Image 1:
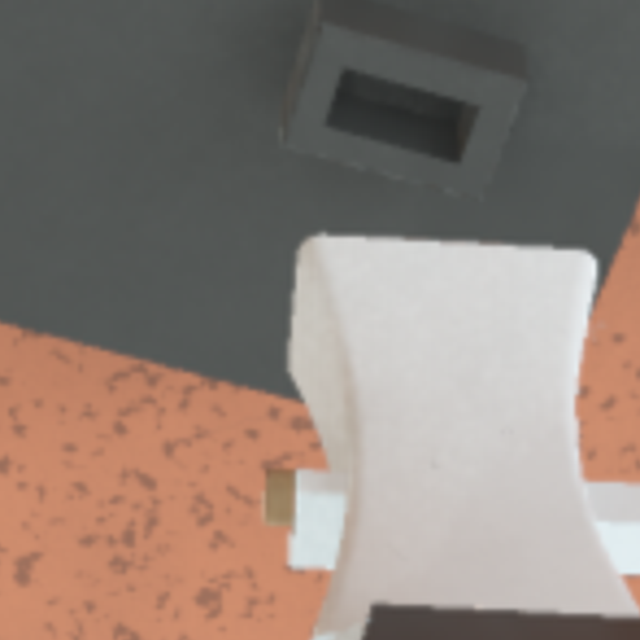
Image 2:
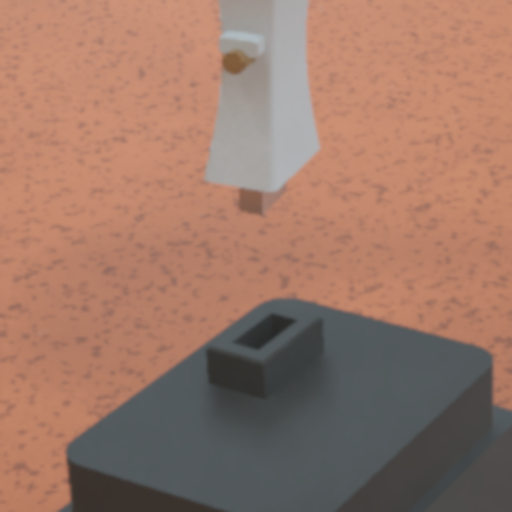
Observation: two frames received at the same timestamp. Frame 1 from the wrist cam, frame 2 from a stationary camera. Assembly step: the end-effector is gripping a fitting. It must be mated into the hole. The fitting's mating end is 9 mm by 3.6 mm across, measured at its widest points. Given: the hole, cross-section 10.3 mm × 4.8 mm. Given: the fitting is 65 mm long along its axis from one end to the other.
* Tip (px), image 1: (435, 262)
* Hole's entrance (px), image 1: (402, 116)
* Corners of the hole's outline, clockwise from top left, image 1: (343, 67), (481, 106), (459, 164), (323, 126)
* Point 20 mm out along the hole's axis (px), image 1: (403, 258)
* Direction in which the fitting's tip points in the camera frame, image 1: [0.00, -0.64, 0.77]
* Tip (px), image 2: (263, 202)
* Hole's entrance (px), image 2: (265, 331)
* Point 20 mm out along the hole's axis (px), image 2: (258, 210)
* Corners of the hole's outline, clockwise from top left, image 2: (231, 342), (271, 312), (298, 320), (258, 350)
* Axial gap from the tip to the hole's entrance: 20.4 mm
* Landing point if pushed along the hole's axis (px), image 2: (269, 324)
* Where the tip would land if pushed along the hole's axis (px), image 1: (430, 117)
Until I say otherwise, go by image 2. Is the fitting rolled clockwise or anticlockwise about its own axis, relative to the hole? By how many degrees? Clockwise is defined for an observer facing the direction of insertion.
12° anticlockwise
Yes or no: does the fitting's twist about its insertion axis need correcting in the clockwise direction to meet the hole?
Yes
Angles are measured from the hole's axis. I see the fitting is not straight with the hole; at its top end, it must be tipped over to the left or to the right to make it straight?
It must be tipped to the left.
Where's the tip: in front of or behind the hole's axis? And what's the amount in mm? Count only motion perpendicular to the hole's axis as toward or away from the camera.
1.9 mm behind
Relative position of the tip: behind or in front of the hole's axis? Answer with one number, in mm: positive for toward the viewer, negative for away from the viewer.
-1.9
